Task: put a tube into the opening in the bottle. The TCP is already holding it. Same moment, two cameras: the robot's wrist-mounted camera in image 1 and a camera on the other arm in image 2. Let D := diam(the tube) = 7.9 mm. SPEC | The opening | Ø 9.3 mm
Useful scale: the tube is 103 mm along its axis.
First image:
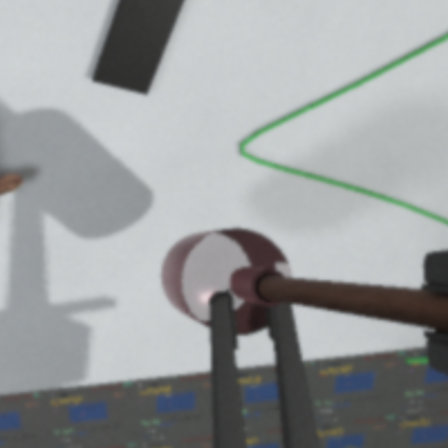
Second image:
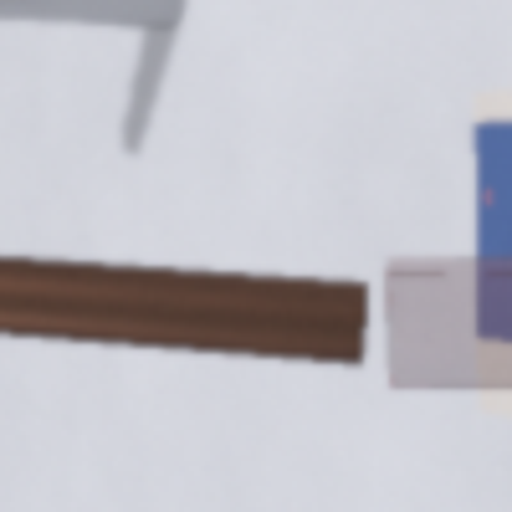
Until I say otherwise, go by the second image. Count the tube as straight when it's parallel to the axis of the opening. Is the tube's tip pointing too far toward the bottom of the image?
Yes
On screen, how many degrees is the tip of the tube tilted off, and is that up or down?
5.0°, down
